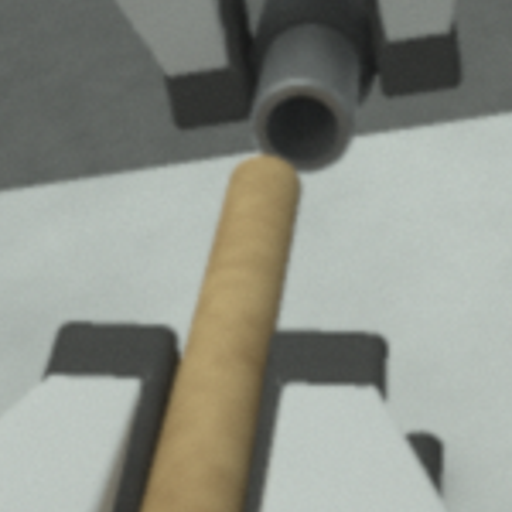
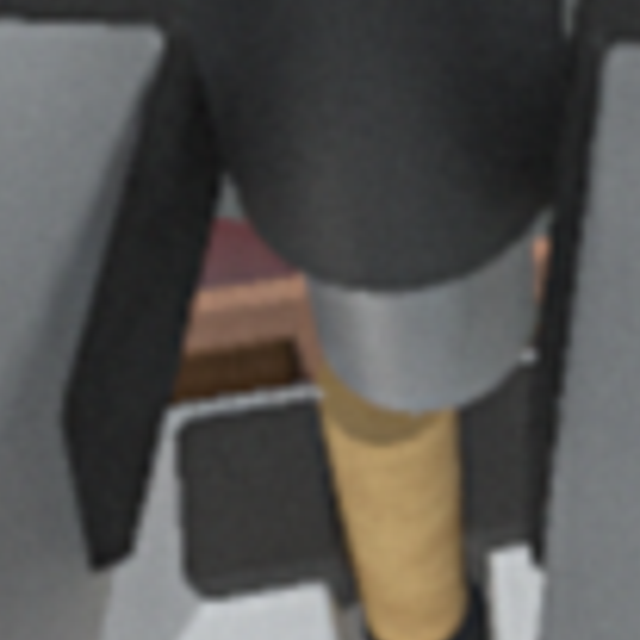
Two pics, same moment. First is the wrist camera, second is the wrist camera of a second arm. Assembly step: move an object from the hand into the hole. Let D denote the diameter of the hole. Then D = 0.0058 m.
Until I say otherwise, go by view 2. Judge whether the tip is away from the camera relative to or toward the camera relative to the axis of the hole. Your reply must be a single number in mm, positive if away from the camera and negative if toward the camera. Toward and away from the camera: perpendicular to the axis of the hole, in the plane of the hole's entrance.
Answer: 1.3

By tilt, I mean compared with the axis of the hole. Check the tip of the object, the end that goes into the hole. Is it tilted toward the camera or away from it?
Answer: Toward the camera

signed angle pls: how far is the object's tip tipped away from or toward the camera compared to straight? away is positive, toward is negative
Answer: -7°

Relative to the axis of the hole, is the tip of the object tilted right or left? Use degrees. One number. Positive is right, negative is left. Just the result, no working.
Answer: 1

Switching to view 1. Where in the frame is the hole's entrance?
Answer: [302, 128]

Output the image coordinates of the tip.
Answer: [265, 186]

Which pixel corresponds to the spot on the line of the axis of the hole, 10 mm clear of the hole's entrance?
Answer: [292, 183]

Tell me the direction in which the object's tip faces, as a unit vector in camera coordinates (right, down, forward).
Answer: [-0.01, -0.53, 0.85]

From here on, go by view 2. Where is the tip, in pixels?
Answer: [386, 379]

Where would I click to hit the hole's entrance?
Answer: [428, 310]

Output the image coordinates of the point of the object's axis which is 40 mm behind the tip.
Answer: [413, 582]

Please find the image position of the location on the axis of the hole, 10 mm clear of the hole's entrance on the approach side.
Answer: [444, 411]

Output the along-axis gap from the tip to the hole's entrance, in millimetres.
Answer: 8.4 mm

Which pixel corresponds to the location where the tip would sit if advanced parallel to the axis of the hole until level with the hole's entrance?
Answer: [368, 292]

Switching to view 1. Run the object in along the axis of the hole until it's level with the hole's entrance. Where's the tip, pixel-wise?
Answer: [275, 140]

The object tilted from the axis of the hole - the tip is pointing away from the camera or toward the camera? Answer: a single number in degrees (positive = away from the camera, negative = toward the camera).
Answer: -7

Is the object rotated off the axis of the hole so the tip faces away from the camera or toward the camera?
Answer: Toward
